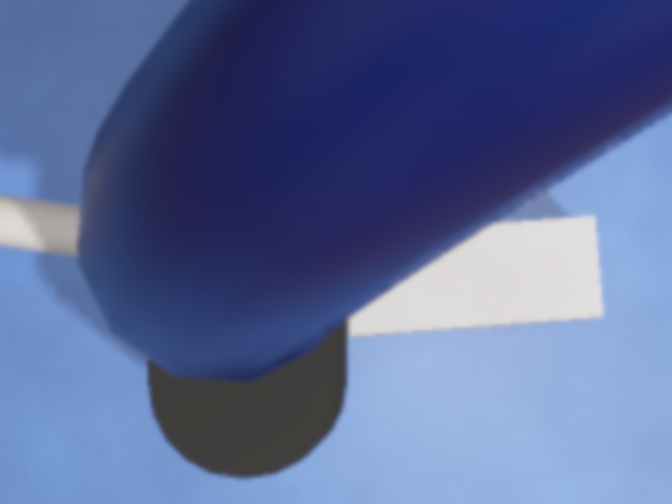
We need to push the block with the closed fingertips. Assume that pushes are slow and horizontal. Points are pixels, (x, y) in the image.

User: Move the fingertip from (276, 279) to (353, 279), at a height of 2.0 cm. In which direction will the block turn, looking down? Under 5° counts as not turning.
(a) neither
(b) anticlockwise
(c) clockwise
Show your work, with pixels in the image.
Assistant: In the image, it goes mostly right.
The center of mass is at (465, 279).
The push's line passes through the center of mass.
Pushing right, through the center of mass, slides it with almost no turn.
Answer: a
